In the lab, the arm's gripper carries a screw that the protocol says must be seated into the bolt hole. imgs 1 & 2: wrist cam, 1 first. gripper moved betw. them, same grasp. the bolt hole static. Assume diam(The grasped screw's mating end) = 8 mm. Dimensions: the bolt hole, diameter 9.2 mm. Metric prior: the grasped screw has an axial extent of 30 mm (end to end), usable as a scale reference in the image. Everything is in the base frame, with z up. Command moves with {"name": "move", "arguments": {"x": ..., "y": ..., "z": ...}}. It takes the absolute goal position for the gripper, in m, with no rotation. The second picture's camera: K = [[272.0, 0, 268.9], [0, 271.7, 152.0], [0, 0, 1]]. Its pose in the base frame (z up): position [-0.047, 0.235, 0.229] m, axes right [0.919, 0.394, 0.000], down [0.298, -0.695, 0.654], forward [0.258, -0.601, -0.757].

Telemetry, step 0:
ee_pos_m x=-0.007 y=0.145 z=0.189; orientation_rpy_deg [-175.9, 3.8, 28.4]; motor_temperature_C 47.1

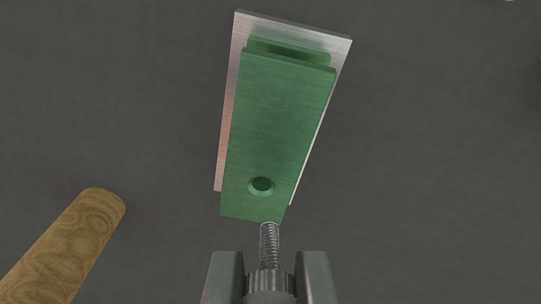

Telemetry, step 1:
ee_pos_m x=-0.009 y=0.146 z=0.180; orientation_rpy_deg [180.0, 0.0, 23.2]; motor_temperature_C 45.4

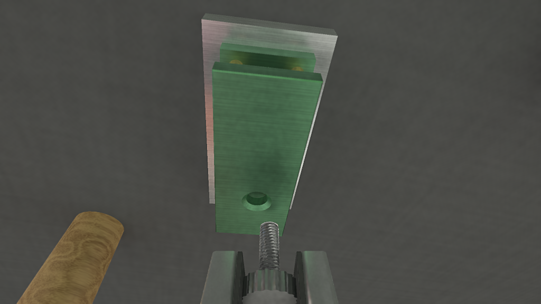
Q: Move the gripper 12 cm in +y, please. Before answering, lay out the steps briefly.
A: Now at x=-0.009 y=0.146 z=0.180
Move by x=0.000 y=0.120 z=0.000
x: -0.009 + 0.000 = -0.009
y: 0.146 + 0.120 = 0.266
z: 0.180 + 0.000 = 0.180
So: {"name": "move", "arguments": {"x": -0.009, "y": 0.266, "z": 0.180}}

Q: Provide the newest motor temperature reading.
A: 45.4 C
